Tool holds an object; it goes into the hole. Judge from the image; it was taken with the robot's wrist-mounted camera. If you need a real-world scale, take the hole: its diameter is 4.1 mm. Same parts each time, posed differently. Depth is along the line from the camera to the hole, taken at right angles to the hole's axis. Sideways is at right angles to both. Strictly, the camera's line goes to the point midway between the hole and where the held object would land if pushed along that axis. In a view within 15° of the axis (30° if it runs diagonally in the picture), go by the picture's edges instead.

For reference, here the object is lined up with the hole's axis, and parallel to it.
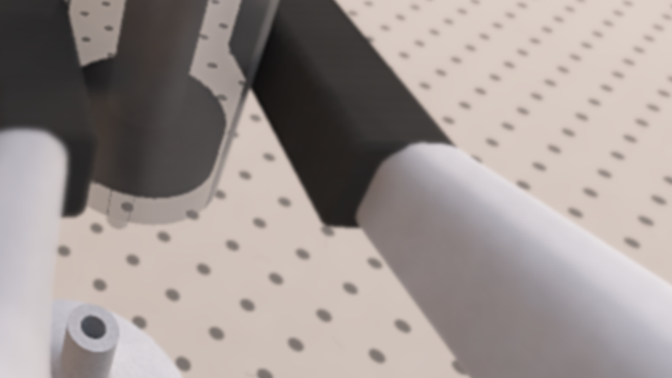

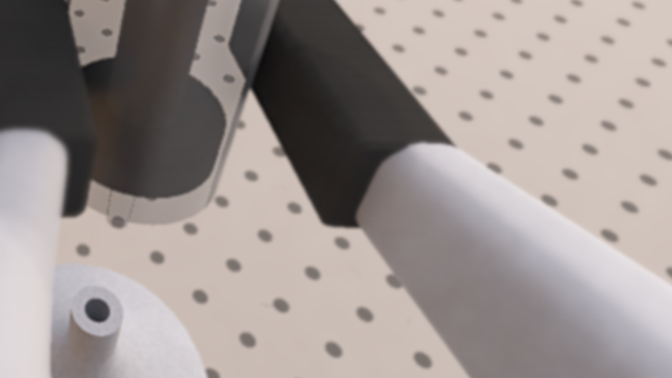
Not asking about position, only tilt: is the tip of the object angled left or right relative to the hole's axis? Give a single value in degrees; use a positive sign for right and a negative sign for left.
-1

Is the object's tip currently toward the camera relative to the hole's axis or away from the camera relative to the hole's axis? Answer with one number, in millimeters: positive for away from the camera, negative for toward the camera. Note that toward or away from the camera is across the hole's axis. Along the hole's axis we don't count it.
1

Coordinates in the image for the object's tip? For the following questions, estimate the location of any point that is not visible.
(117, 220)

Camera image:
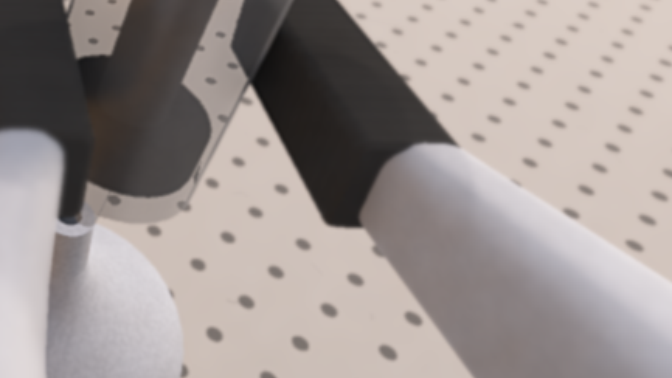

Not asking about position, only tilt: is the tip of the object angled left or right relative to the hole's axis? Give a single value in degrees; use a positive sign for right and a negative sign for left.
-9

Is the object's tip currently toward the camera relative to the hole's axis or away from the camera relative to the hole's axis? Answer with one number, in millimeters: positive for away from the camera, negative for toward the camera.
-9

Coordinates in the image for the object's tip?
(85, 218)

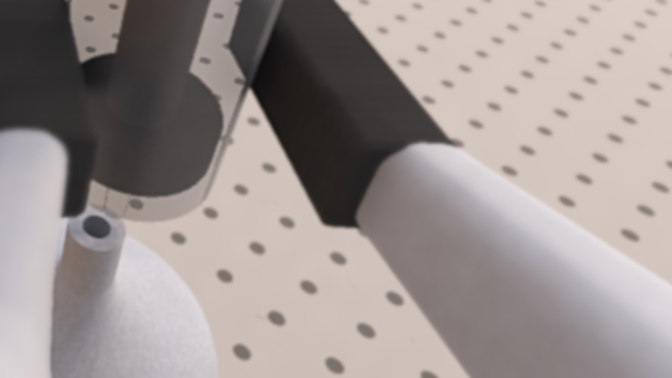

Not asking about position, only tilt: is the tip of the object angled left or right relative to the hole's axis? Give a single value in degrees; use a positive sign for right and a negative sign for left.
-1

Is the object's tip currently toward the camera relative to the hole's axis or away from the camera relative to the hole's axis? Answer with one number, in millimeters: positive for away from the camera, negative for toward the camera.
2

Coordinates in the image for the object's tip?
(114, 210)
